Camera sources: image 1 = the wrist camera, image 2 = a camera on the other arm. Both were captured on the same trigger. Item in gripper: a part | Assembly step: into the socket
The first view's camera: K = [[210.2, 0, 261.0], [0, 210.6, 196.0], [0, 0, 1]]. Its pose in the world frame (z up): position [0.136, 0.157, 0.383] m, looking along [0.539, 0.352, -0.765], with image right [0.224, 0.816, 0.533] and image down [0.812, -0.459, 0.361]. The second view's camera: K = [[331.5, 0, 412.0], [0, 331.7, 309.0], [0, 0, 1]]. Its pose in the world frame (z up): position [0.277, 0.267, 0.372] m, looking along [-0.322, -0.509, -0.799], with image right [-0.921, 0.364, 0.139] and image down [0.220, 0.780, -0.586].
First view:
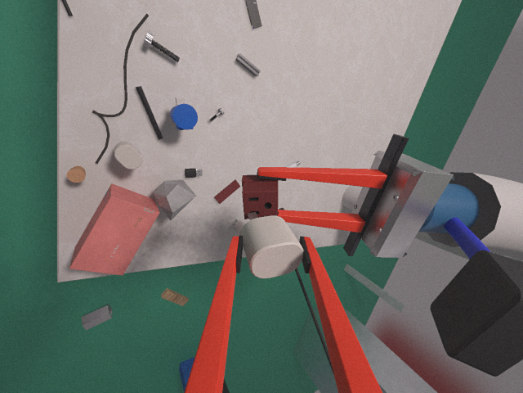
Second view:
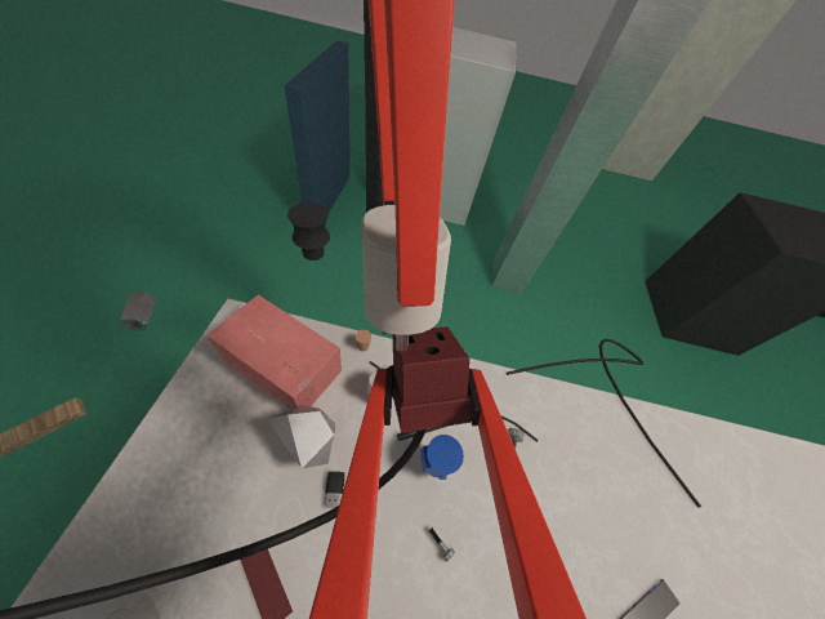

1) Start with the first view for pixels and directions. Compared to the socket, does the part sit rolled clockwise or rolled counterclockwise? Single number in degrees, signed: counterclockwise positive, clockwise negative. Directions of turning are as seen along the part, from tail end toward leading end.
-3

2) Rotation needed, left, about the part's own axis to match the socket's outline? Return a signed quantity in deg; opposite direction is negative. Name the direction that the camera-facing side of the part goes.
3

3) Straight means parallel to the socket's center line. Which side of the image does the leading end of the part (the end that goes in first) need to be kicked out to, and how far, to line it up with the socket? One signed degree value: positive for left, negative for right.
-16°

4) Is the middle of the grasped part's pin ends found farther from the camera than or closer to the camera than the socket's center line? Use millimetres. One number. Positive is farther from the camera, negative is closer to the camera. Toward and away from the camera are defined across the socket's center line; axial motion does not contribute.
10.9

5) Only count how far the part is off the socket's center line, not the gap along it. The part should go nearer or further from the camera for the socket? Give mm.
Nearer, 10.9 mm.
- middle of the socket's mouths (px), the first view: x=260, y=205
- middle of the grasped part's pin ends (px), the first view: x=257, y=218
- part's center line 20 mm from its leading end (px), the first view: x=264, y=234
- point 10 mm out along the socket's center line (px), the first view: x=260, y=212
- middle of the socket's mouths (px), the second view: x=428, y=343
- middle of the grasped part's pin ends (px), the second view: x=400, y=337
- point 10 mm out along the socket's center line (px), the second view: x=428, y=320
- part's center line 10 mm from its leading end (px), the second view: x=401, y=318
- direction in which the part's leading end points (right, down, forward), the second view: [-0.05, 0.79, 0.61]
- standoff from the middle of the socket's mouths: 2.2 mm
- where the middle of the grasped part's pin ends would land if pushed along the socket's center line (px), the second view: x=400, y=342
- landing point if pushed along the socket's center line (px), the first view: x=257, y=217

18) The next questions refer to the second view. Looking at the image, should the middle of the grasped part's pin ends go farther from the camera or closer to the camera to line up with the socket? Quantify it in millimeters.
0.5 mm closer
